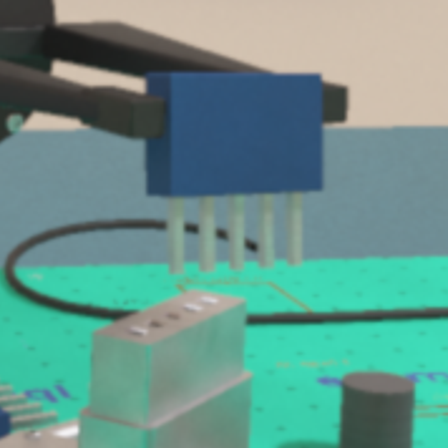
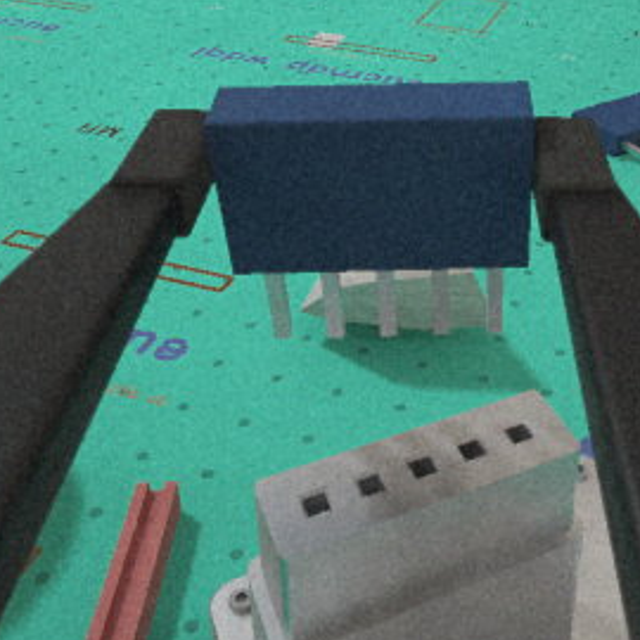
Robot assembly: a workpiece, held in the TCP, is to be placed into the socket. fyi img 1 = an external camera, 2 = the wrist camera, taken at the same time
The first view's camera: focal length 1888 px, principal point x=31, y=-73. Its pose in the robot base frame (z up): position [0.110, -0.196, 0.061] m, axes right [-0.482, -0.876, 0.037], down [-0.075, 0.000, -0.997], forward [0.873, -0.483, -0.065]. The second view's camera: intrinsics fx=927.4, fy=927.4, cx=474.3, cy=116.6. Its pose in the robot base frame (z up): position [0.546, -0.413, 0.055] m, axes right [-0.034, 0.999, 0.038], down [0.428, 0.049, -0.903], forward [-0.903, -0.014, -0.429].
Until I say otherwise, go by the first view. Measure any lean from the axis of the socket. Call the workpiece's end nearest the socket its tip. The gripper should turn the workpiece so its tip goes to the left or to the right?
So the tip goes to the left.
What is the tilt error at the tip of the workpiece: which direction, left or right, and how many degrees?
Right, 3°
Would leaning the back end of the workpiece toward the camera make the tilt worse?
No
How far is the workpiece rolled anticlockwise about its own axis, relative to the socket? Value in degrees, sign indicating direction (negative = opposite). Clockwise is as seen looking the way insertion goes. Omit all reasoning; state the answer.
-25
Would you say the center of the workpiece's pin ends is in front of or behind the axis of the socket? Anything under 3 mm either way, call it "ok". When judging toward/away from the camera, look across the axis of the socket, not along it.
In front
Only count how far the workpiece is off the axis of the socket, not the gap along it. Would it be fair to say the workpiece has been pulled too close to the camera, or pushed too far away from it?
pulled
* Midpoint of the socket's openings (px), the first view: x=172, y=315
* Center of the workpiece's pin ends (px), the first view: x=236, y=269
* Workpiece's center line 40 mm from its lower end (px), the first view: x=235, y=79
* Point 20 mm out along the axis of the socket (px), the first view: x=176, y=224
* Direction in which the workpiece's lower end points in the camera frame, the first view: [0.00, 1.00, -0.07]
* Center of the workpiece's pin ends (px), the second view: x=389, y=330
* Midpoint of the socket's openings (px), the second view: x=422, y=464
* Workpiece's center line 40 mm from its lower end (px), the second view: x=372, y=109
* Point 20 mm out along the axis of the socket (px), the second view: x=425, y=355
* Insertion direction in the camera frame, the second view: [-0.04, 0.90, 0.43]
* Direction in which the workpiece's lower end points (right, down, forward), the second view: [0.00, 0.84, 0.55]
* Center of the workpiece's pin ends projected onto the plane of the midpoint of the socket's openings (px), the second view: x=389, y=395
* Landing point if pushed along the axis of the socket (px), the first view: x=234, y=329
